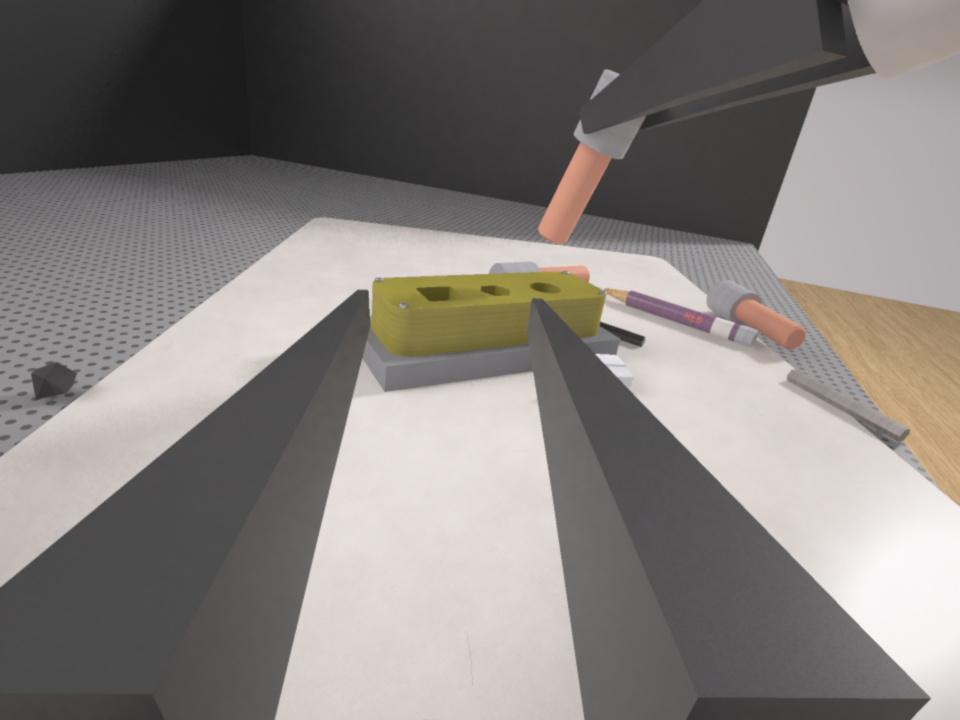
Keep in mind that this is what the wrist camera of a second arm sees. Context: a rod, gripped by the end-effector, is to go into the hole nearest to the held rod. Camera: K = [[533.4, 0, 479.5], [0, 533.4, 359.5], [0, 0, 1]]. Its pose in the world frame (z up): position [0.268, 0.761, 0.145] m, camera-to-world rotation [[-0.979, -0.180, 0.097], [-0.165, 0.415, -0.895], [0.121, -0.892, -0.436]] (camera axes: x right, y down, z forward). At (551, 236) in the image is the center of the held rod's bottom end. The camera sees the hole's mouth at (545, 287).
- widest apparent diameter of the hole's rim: 32 px
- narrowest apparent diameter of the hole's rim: 10 px
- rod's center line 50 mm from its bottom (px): (591, 159)
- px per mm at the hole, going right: 1.6
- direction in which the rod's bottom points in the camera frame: [-0.37, 0.73, 0.58]
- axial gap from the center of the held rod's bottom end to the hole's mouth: 32.2 mm
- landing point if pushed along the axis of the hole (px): (542, 287)
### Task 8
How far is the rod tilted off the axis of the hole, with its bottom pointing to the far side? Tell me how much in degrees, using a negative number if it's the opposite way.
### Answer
9
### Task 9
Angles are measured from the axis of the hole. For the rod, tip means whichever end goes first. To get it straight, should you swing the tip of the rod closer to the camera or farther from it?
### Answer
closer
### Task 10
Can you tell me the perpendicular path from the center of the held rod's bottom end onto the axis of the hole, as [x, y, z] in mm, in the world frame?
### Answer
[-2.0, 0.8, 0.0]
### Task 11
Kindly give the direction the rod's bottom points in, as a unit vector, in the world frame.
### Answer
[0.28, -0.15, -0.95]
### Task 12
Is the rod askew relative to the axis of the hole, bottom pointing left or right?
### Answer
left
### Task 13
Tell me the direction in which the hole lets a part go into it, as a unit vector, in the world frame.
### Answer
[0.00, 0.00, -1.00]
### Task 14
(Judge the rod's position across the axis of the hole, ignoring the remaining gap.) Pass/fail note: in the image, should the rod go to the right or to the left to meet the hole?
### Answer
To the right
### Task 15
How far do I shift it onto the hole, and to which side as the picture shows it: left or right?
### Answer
2.0 mm to the right
